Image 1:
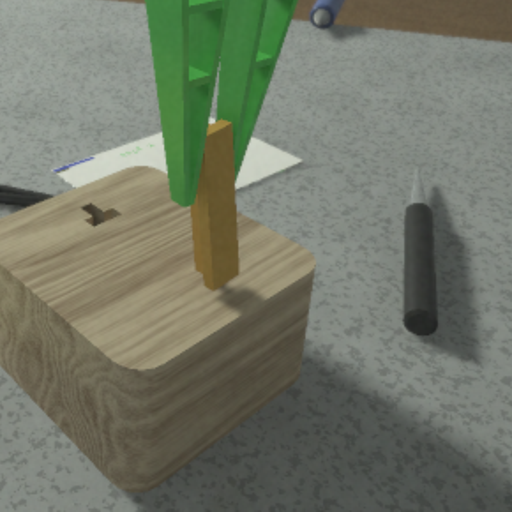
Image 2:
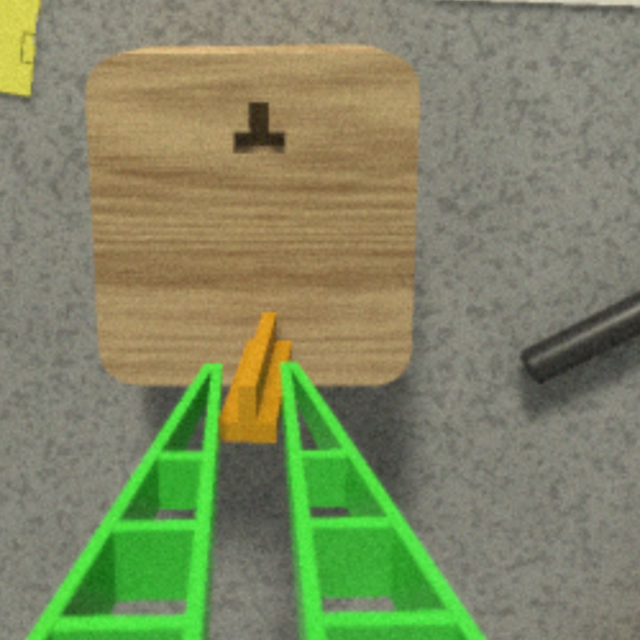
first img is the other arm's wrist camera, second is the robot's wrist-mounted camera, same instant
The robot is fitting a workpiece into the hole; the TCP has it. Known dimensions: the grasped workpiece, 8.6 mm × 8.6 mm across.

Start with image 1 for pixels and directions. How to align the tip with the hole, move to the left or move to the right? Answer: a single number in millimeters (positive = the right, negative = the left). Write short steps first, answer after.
Tip at (212, 275), hole at (96, 212)
Gap along the axis ≈ 2.0 mm
Pushed straight in, it lands at (212, 282)
Its miss has a component of 117.1 px to the right
Scale that way ≈ 4.03 px/mm
Offset = 117.1 / 4.03 = 29.1 mm
Answer: -29.1
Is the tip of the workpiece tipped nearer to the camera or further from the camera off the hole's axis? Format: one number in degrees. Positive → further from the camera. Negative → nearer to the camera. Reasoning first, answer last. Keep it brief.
Tip at (212, 275)
30 mm back along its center line: (205, 159)
If it were straight, that would be at (221, 158)
The difference has a component of 0.1 px further from the camera
At about 2.2 px/mm, that's 0.1 / 2.2 = 0.0 mm
Its rear end leans asin(0.0 / 30) = 0° that way
Answer: 0
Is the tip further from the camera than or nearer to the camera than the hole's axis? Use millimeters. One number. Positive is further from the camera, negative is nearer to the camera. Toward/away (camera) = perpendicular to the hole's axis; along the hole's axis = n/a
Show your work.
Tip at (212, 275), hole at (96, 212)
Gap along the axis ≈ 2.0 mm
Pushed straight in, it lands at (212, 282)
Its miss has a component of 63.2 px nearer to the camera
Scale that way ≈ 2.29 px/mm
Offset = 63.2 / 2.29 = 27.6 mm
Answer: -27.6
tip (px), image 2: (269, 333)
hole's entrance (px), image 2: (259, 128)
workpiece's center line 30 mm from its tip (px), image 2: (252, 393)
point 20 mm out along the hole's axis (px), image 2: (256, 145)
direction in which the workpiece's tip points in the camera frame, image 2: [0.11, -0.12, 0.99]
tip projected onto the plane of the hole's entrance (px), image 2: (269, 329)
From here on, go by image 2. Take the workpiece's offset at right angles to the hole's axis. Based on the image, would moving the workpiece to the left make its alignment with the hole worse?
No
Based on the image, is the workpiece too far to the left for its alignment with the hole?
No
